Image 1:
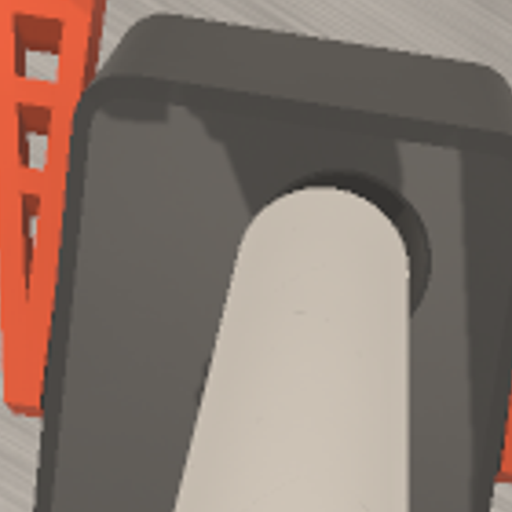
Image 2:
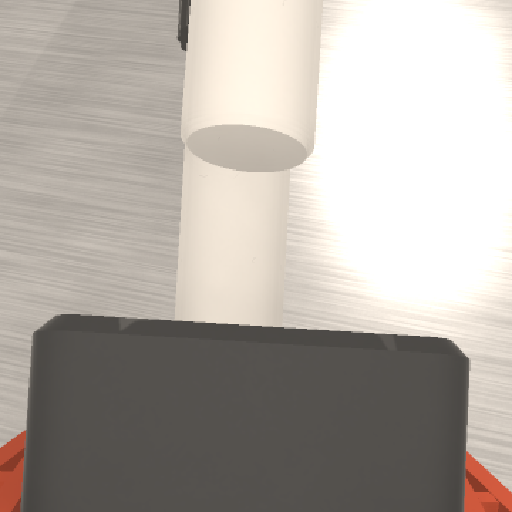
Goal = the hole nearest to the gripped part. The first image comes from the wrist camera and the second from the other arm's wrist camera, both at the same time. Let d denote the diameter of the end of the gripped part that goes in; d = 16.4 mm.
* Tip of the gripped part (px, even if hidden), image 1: (323, 269)
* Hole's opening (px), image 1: (340, 260)
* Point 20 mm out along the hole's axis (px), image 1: (338, 305)
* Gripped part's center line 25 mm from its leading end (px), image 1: (313, 349)
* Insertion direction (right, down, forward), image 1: [-0.06, -0.36, 0.93]
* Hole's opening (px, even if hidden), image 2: (221, 339)
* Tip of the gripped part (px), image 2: (247, 149)
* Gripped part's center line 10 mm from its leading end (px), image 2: (252, 72)
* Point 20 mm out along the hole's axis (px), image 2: (230, 182)
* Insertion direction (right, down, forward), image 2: [-0.05, 1.00, -0.06]
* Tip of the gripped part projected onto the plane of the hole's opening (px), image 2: (237, 335)
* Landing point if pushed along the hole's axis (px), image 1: (326, 220)
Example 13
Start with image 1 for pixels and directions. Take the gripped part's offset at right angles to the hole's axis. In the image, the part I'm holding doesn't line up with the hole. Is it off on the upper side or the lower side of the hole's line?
upper
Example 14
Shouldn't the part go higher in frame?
No
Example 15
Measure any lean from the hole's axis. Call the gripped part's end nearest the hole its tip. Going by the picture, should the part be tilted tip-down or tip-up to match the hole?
tip-down
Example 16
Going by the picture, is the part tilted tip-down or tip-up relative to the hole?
tip-up
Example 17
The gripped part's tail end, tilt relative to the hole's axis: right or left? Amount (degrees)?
Left, 1°
